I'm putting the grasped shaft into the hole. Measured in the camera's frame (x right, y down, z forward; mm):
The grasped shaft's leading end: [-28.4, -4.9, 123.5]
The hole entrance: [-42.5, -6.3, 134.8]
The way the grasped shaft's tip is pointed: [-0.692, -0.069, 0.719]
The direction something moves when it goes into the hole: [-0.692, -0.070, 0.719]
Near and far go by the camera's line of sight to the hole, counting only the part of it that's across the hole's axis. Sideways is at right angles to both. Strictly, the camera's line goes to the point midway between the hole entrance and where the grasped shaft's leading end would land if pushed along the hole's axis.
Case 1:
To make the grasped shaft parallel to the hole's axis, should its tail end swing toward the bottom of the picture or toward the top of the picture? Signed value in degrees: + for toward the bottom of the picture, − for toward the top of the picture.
0.1
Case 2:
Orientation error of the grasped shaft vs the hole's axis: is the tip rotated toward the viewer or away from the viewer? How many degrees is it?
0.0°
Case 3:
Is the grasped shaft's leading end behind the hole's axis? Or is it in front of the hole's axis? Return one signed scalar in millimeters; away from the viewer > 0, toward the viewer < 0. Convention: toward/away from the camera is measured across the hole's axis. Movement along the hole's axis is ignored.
2.3
